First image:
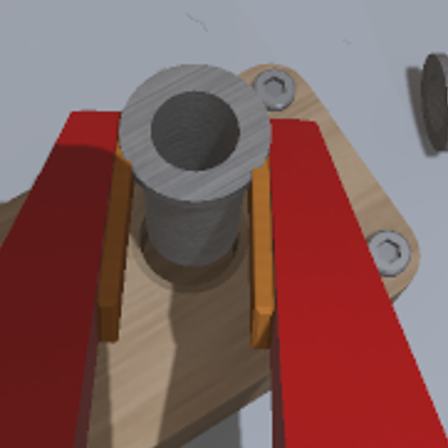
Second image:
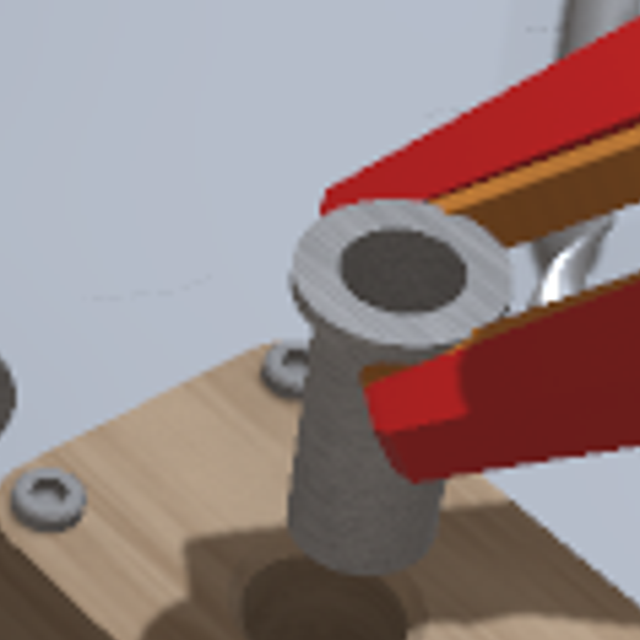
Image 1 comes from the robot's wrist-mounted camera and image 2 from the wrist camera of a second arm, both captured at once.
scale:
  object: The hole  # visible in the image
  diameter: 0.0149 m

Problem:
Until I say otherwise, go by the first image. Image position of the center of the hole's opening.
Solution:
(189, 234)

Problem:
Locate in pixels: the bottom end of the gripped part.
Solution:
(192, 222)

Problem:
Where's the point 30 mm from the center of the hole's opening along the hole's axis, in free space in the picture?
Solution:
(191, 165)

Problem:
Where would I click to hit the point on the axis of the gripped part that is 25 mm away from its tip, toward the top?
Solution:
(194, 147)

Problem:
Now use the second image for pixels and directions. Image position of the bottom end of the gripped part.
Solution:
(361, 520)

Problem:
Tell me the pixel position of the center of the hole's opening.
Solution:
(326, 605)

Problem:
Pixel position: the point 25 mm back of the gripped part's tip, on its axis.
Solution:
(395, 312)

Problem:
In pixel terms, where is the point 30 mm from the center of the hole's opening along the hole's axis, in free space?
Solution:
(387, 363)

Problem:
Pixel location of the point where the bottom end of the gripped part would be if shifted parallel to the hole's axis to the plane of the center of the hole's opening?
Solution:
(340, 601)

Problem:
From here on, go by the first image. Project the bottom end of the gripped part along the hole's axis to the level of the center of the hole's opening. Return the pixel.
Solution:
(191, 242)

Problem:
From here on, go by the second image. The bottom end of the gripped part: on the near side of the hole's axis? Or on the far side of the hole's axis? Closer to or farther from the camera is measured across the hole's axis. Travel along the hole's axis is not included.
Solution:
far side

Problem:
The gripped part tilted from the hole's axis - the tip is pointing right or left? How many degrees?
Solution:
right, 3°

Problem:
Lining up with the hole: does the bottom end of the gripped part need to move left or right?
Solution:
left

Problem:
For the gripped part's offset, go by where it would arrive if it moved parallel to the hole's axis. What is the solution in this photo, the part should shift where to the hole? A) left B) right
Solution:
A

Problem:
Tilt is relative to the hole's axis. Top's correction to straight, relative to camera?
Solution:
2° away from the camera.

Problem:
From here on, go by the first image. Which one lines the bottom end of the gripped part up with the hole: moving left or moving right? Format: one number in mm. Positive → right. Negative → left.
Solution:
-0.5

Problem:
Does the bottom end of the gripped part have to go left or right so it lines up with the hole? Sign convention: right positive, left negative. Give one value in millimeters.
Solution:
-0.5

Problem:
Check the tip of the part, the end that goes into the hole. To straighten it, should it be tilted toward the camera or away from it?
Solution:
Away from it

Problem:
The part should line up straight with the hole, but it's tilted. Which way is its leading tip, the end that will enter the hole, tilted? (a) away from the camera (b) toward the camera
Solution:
b
